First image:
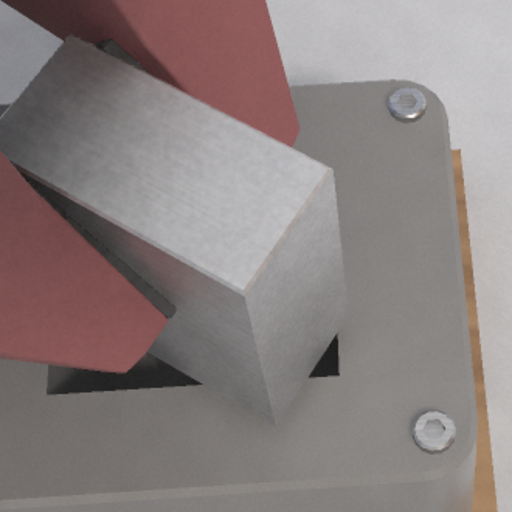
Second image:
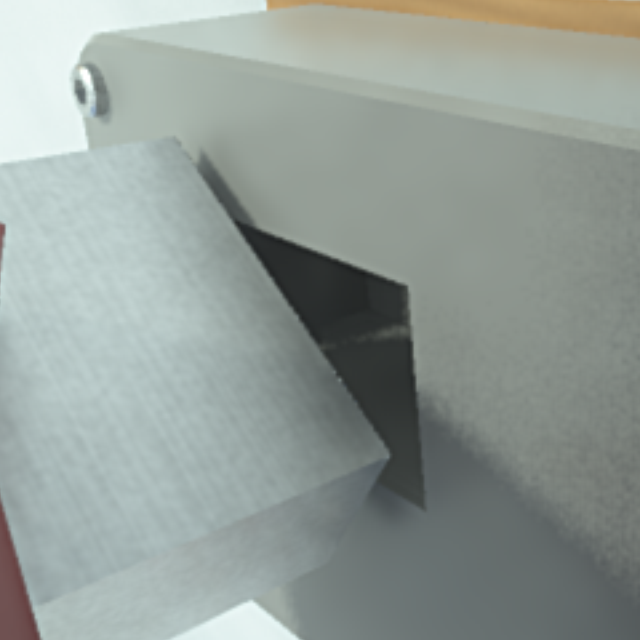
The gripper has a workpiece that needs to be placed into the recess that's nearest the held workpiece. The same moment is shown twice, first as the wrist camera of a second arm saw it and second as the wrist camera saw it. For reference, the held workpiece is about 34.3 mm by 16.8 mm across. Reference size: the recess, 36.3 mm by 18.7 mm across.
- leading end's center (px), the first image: (198, 305)
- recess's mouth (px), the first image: (193, 317)
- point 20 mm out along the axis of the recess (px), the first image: (172, 240)
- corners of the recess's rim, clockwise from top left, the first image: (55, 261), (333, 243), (339, 375), (46, 395)
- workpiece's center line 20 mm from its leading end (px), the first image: (176, 235)
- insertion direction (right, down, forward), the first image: [0.02, 0.57, 0.82]
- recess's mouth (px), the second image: (282, 336)
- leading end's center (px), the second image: (254, 346)
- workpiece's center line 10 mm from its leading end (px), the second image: (141, 381)
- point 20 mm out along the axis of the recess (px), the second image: (48, 422)
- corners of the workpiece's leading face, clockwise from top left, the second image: (178, 135), (394, 453), (331, 560), (146, 264)
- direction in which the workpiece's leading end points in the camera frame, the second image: [0.71, -0.24, 0.66]
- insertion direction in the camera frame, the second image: [0.71, -0.28, 0.64]
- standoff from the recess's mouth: 2 mm
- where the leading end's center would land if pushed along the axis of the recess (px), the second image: (277, 338)
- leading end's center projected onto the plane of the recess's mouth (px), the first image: (200, 314)
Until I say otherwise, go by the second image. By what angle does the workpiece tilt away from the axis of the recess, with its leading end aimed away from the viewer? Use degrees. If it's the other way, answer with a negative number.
1
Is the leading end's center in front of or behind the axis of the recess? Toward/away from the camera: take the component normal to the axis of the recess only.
behind
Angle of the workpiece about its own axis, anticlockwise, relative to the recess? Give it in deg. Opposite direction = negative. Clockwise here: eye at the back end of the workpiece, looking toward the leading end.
-34
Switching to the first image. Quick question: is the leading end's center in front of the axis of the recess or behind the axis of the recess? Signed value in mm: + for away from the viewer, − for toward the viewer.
0
